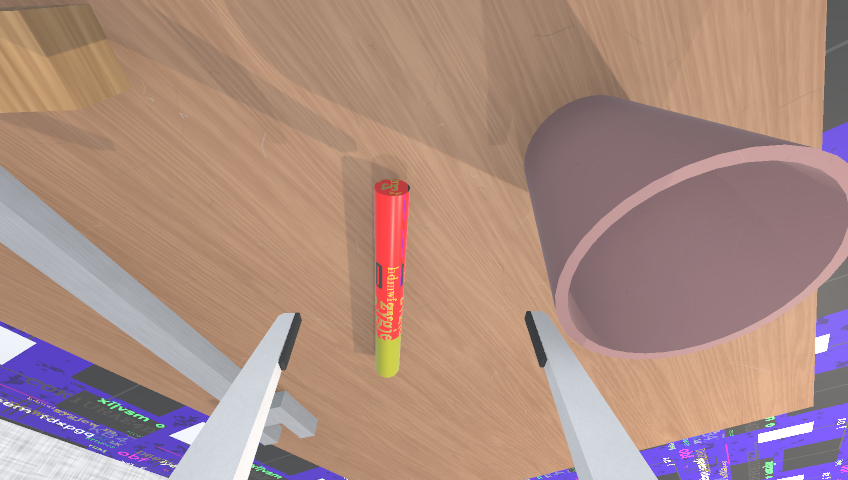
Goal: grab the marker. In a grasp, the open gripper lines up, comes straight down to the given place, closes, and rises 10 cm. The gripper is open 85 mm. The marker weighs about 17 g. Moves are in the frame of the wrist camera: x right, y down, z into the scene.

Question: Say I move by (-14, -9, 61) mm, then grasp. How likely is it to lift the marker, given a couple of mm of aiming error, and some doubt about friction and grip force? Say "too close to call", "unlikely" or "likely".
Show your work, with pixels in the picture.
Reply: Open fingertips: (315, 274) and (468, 274)
Their height above the table: 5 mm
Way in: clear.
The fingers overlap it by 11 mm from their tips.
Width at the pads: 15 mm
Once gripped, the pads press on it head-on.
Weight: about 17 g
Center of mass: (389, 296), 14 mm horizontally from the middle of where it's gripped
The pads can hold that.
Answer: likely
